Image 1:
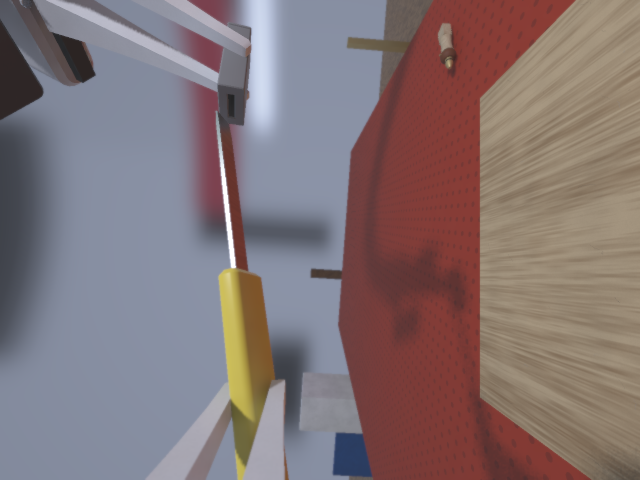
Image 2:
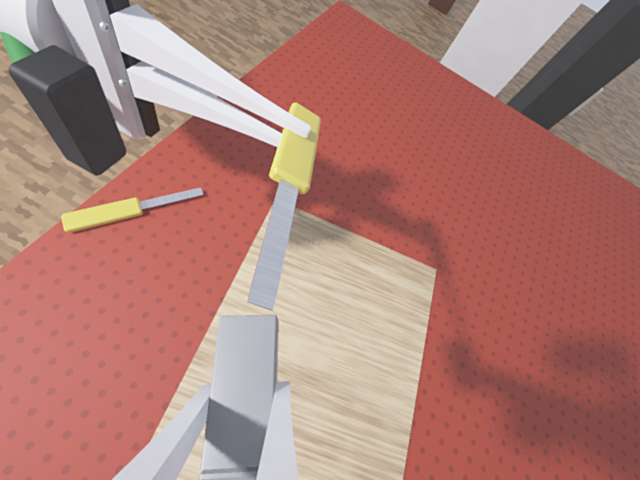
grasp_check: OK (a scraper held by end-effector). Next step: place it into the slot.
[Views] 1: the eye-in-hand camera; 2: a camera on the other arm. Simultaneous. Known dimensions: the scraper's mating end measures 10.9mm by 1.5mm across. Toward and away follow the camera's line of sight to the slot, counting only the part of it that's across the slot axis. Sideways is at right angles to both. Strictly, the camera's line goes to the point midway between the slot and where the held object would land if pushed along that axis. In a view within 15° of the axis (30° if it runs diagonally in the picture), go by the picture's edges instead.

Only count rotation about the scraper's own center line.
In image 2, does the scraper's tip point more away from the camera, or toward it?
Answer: toward
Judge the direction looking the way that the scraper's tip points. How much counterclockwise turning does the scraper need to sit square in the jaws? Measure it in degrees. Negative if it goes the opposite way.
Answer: -15.1
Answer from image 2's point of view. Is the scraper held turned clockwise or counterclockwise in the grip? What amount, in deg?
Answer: 15.1° clockwise
